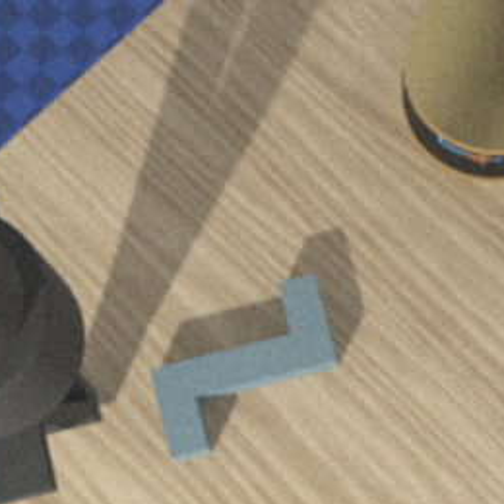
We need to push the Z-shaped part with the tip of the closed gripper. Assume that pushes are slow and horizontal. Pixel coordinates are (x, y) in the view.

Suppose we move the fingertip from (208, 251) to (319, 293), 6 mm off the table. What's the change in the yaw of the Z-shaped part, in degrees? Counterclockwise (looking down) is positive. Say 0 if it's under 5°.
-16
